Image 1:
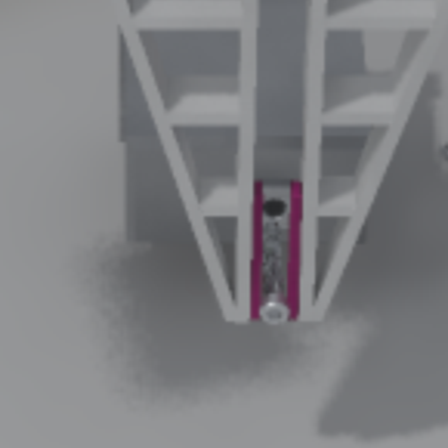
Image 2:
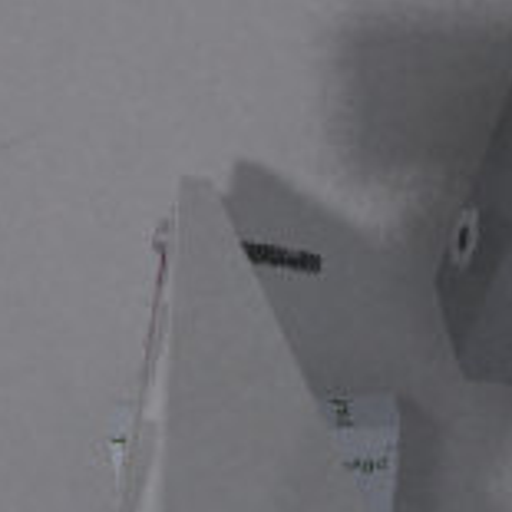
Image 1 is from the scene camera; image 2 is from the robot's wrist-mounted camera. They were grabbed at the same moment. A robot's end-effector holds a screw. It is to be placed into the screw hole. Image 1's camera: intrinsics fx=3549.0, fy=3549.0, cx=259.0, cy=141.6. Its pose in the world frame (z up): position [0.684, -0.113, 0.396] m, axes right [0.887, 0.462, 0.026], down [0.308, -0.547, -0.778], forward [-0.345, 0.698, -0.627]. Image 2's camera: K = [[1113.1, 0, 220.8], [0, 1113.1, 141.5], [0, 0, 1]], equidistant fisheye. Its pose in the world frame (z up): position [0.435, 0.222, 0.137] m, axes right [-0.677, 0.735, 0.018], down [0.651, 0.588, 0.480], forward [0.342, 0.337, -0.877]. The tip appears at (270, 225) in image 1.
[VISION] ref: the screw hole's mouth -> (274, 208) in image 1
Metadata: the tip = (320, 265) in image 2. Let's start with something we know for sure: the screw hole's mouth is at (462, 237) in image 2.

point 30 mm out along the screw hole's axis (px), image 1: (280, 323)
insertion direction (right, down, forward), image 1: [-0.03, -0.63, 0.78]
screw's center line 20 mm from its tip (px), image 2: (172, 237)
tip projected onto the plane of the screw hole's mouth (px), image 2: (491, 295)
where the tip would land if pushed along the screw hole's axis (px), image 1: (266, 131)
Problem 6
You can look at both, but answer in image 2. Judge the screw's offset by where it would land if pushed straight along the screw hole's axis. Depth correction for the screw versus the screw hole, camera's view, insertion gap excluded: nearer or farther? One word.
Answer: farther
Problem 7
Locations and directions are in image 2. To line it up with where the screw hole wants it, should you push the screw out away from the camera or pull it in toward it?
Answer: Push out
